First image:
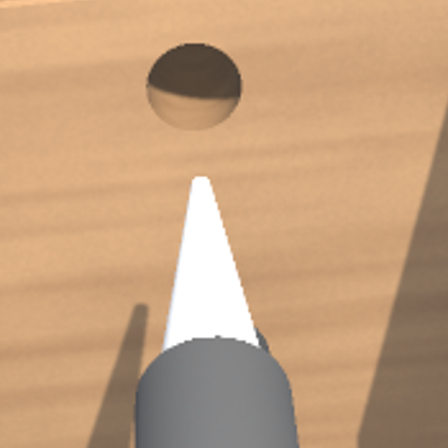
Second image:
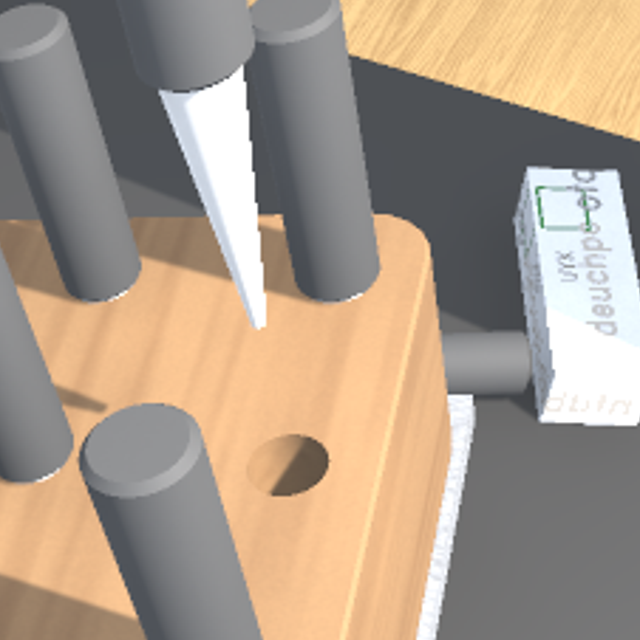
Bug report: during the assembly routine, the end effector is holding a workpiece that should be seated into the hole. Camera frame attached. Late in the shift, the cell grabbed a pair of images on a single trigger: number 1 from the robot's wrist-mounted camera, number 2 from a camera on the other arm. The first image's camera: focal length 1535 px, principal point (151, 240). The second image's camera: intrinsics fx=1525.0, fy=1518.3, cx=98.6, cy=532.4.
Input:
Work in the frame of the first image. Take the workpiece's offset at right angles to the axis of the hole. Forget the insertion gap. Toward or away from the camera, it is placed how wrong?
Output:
Too much toward the camera
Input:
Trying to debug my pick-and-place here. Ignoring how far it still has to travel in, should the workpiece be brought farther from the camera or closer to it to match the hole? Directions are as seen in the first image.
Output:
Farther
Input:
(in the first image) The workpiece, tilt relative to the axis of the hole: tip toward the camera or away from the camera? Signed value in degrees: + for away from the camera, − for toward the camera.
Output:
-0.1
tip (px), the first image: (200, 184)
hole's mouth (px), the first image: (194, 87)
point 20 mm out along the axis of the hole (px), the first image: (198, 163)
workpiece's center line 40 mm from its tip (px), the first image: (214, 415)
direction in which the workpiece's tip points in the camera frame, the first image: [0.00, -0.49, 0.87]
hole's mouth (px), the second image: (287, 464)
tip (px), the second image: (258, 323)
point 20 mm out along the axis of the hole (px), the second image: (262, 359)
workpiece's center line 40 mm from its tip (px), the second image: (190, 37)
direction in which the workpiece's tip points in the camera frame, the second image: [0.25, 0.63, 0.73]
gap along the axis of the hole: 26.3 mm
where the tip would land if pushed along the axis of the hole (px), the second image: (292, 465)
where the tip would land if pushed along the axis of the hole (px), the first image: (194, 81)
